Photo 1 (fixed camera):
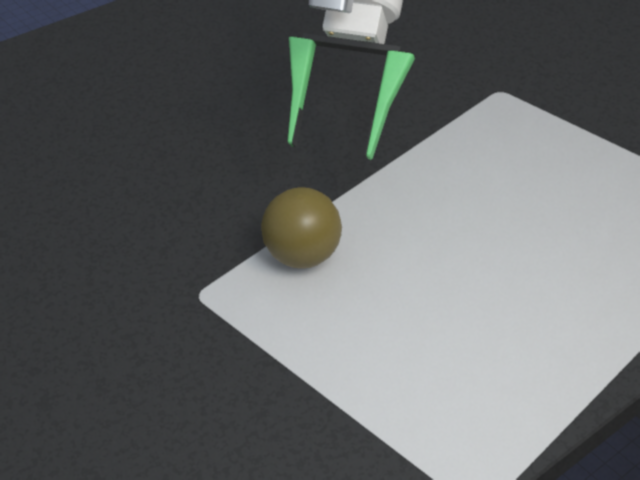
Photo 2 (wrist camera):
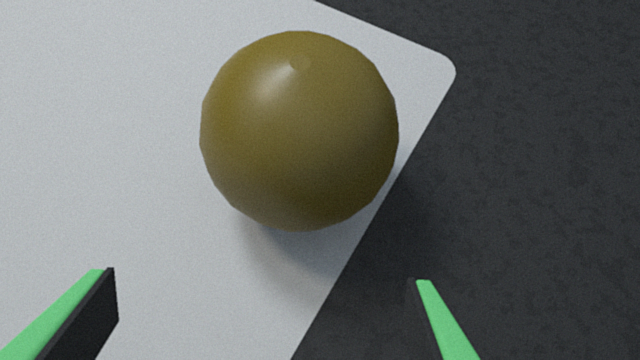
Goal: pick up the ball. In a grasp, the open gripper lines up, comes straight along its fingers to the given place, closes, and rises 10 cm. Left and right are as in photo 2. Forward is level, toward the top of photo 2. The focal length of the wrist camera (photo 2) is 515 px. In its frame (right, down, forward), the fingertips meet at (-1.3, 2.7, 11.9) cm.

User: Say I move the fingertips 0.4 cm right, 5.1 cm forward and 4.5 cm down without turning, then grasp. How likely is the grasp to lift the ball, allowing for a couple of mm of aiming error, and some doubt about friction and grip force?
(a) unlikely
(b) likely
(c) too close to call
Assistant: c
